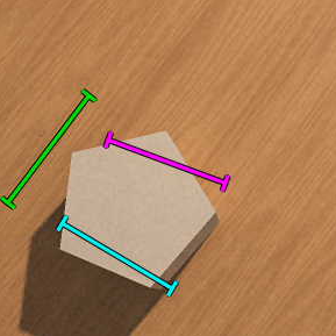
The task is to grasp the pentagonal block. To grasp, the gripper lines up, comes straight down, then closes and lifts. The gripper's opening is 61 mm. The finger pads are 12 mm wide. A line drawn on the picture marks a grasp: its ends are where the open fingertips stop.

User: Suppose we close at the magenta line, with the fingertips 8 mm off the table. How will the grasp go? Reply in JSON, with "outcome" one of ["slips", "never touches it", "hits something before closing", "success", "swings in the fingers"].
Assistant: {"outcome": "slips"}
